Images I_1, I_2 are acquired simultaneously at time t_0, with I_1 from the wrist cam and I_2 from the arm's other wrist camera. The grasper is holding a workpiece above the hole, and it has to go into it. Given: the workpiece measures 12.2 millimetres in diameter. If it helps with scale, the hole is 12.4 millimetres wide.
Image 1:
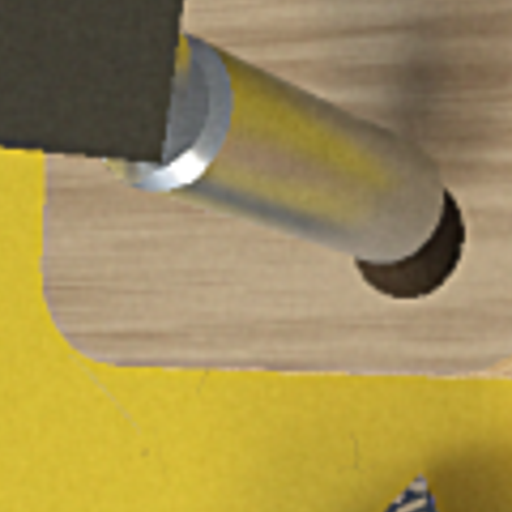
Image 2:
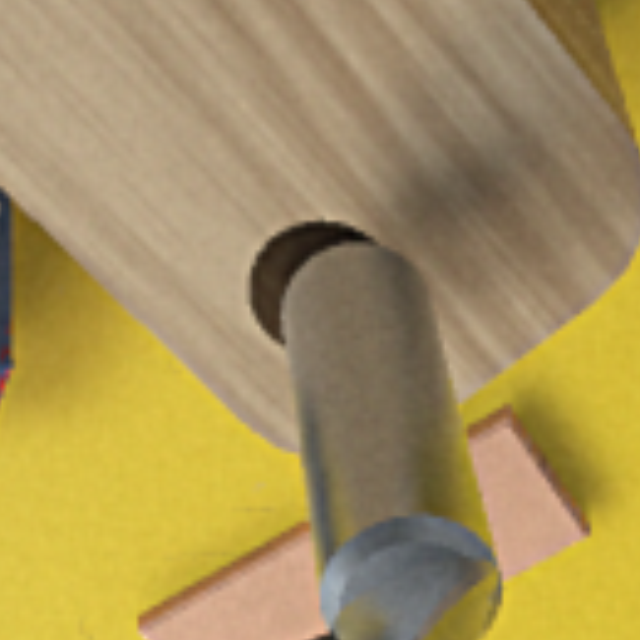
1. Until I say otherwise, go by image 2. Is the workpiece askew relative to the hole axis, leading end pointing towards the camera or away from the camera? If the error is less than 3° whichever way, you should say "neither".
neither
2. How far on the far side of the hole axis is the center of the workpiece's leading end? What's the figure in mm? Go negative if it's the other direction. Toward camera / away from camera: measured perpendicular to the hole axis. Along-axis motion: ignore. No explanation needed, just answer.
-1.2
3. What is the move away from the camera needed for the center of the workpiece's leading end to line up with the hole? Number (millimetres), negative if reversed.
1.2
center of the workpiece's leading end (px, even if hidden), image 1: (389, 201)
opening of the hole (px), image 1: (406, 236)
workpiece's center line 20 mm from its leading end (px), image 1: (294, 163)
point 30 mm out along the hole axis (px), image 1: (253, 205)
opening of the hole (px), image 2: (322, 290)
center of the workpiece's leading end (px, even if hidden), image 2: (355, 307)
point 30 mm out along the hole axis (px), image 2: (327, 480)
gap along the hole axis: 5.7 mm
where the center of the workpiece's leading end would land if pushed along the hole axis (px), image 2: (354, 275)
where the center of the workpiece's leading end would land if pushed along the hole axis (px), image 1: (414, 207)
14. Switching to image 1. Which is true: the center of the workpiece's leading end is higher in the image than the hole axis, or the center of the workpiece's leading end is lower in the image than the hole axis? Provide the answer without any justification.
higher
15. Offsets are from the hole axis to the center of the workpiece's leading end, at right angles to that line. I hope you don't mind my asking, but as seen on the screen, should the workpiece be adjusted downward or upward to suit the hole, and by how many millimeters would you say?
Downward, 3.0 mm
